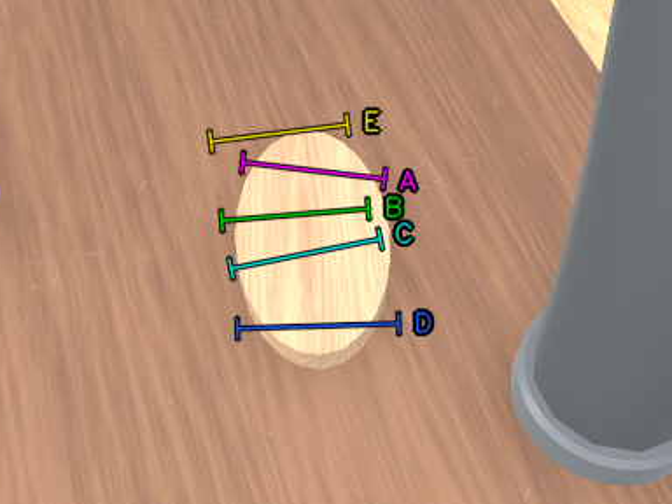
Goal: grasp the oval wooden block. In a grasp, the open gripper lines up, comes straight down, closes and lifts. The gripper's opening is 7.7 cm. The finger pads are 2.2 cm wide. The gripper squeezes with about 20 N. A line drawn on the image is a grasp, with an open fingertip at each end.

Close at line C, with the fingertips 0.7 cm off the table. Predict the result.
A finger hits the oval wooden block on the way in.
